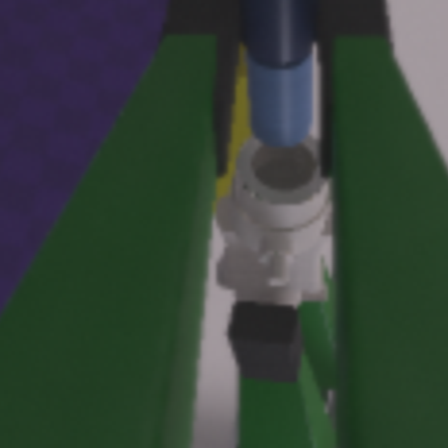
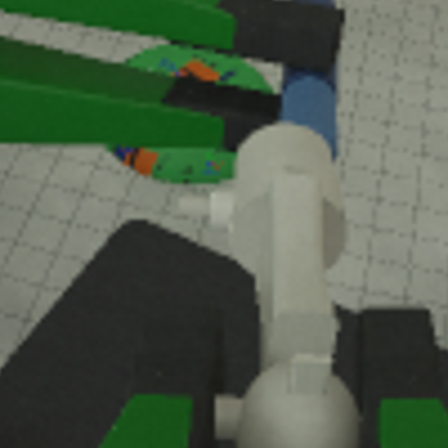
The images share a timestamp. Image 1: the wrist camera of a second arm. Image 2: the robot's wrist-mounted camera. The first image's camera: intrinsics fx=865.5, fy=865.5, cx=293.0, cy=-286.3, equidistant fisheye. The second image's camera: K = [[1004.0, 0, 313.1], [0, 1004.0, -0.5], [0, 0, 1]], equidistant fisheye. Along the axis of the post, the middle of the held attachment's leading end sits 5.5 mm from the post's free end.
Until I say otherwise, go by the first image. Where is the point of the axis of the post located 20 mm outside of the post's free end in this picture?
(281, 188)

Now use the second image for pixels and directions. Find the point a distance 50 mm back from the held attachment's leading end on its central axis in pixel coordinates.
(295, 368)

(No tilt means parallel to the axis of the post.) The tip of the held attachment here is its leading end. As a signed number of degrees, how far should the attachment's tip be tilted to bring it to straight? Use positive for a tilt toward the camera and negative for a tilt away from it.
-4°

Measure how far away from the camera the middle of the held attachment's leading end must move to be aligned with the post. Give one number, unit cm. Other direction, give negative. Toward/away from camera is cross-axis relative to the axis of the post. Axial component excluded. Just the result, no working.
0.09

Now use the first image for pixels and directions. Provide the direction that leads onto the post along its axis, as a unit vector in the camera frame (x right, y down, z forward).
[0.00, -0.90, -0.43]

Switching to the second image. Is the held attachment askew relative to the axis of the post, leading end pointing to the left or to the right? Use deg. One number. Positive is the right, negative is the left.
-4

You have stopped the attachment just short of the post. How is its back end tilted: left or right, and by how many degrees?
Right, 4°

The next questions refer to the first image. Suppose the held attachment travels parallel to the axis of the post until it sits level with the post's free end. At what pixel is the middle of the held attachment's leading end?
(283, 146)

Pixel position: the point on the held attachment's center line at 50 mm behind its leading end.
(270, 271)

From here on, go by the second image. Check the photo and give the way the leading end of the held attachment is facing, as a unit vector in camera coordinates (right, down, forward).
[-0.05, -0.40, 0.91]

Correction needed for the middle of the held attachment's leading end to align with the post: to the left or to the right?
right

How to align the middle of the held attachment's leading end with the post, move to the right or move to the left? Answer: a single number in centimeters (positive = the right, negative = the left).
0.40

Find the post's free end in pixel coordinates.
(307, 155)

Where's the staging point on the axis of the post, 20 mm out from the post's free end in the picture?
(306, 213)

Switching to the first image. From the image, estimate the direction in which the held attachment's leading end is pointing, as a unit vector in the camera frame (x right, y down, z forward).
[0.07, -0.87, -0.49]

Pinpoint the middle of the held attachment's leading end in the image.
(284, 164)

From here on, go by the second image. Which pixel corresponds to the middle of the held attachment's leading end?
(284, 164)

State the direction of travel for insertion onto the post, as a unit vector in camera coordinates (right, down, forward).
[0.01, -0.33, 0.94]

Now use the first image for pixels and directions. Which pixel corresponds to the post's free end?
(280, 128)

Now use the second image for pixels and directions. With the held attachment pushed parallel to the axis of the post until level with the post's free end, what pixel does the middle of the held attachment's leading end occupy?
(285, 149)

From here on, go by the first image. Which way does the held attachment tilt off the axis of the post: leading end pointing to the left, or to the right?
right

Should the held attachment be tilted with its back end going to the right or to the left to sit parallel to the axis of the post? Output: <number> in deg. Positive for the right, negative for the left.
4
